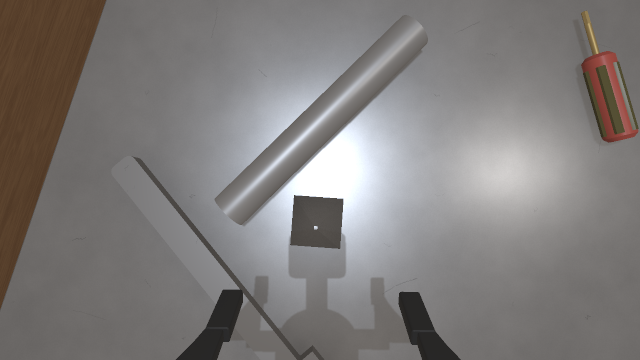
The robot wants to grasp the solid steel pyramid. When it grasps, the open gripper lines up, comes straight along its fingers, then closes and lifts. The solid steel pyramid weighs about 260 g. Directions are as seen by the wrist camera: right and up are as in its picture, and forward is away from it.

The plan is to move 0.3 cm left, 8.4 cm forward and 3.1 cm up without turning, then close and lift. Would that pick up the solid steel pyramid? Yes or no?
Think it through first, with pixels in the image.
Open fingertips: (263, 214) and (369, 215)
Their height above the table: 2.9 cm
Way in: clear.
The fingers overlap it by 3.2 cm from their tips.
Width at the pads: 2.1 cm
Once gripped, the pads press on it about 15° from head-on.
Weight: about 260 g
Center of mass: (316, 223)
The pads can hold that.
Answer: Yes
